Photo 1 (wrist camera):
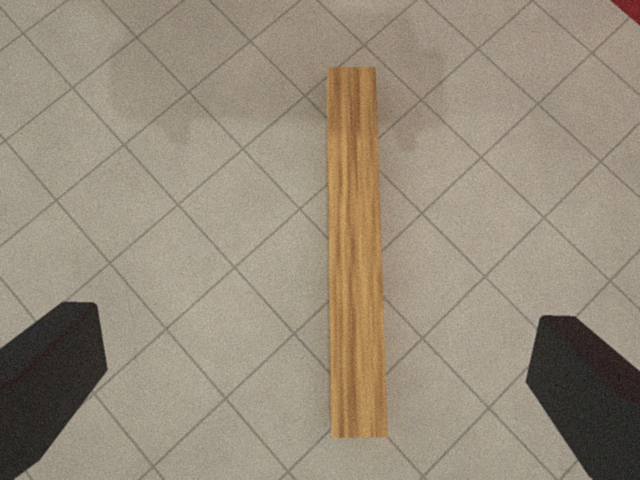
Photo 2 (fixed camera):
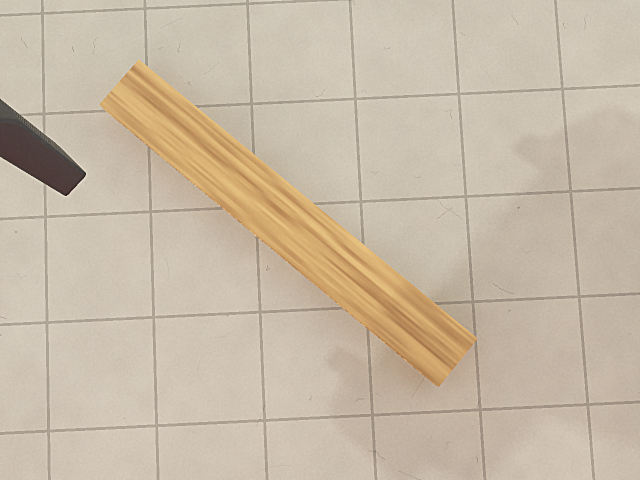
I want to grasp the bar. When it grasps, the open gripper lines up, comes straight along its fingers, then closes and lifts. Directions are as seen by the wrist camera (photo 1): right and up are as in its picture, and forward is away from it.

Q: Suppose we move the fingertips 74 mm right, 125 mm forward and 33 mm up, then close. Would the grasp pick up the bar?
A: No

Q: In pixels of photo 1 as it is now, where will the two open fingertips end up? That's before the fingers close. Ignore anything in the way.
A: [356, 224] and [558, 229]
